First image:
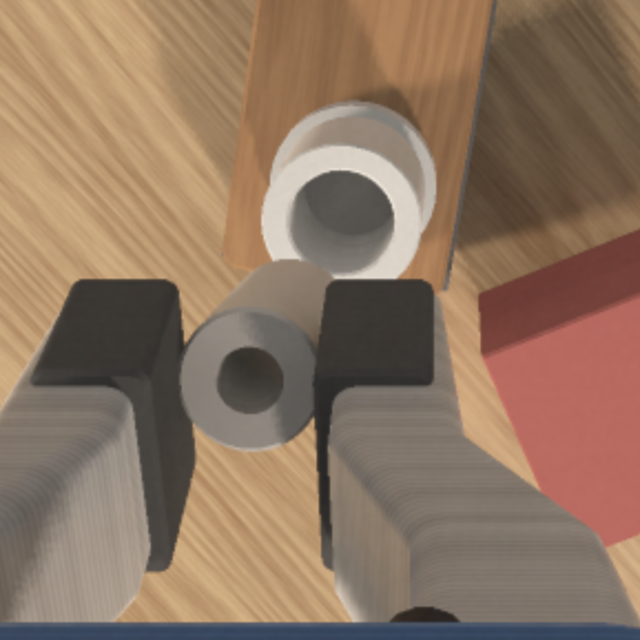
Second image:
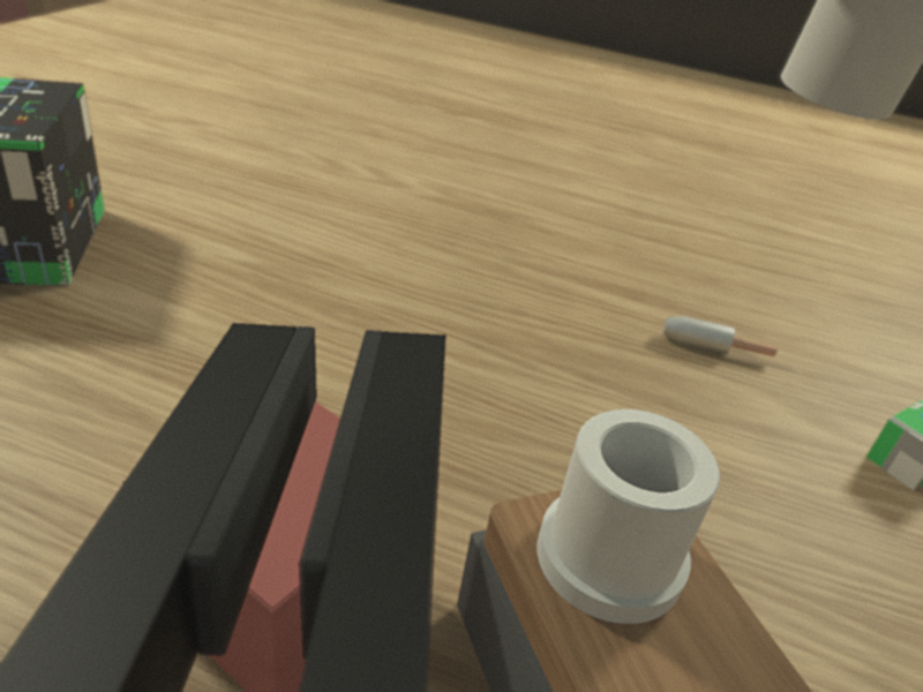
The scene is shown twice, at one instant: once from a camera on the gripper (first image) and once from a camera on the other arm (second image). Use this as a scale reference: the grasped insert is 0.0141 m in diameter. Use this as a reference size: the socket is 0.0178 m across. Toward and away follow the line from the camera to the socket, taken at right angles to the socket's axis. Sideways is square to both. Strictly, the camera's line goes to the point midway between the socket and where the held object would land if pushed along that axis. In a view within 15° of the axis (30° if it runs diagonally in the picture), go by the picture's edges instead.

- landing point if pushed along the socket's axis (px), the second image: (674, 482)
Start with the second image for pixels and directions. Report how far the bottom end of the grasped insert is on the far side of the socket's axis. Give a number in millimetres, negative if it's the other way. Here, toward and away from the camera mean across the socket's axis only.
-4.3
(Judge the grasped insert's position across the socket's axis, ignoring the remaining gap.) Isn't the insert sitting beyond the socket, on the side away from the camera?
No
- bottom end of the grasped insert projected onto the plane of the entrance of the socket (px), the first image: (342, 179)
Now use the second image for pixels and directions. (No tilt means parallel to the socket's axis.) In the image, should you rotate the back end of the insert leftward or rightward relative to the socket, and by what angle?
Leftward, 6°
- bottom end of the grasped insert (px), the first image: (289, 319)
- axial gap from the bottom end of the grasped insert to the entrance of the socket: 70.5 mm
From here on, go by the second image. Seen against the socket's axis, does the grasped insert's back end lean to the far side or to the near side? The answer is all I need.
near side
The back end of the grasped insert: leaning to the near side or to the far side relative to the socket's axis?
near side
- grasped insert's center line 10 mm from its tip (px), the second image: (879, 12)
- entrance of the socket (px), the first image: (341, 222)
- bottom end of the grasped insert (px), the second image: (835, 93)
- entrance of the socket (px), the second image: (648, 455)
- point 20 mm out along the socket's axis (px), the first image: (330, 256)
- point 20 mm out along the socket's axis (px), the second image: (679, 372)
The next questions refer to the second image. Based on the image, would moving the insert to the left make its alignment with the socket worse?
No
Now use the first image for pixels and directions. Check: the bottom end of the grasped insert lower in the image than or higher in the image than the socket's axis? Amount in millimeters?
7.4 mm higher
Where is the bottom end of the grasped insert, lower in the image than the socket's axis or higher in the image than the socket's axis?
higher
